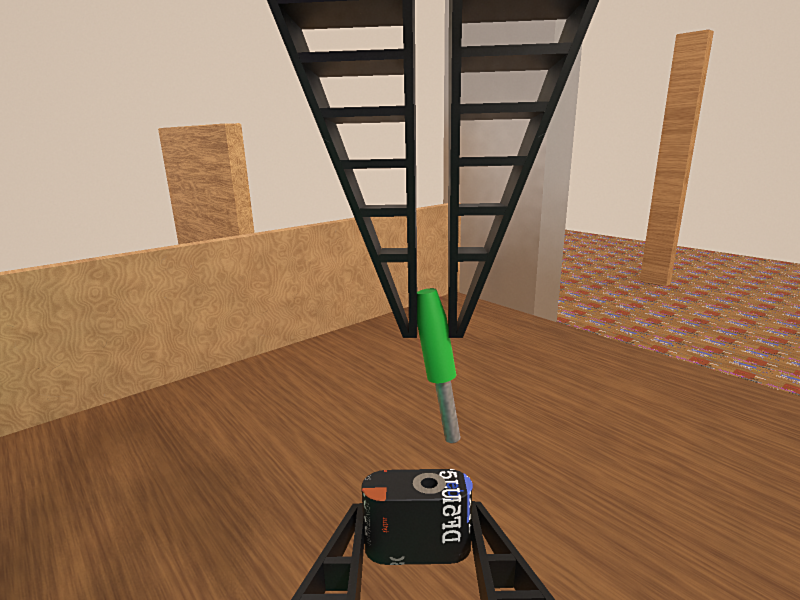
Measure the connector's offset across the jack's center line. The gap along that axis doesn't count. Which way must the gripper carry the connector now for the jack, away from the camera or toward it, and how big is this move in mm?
Toward the camera, 3.2 mm.

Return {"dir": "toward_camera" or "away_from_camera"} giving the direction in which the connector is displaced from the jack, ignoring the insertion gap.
{"dir": "away_from_camera"}

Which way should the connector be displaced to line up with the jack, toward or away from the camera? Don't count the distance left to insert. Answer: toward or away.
toward

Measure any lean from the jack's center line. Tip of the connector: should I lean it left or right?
Left.

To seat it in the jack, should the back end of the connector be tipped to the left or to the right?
right

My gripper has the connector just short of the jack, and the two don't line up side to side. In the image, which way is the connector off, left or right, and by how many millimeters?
Right, 6.0 mm

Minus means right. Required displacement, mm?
6.0 mm
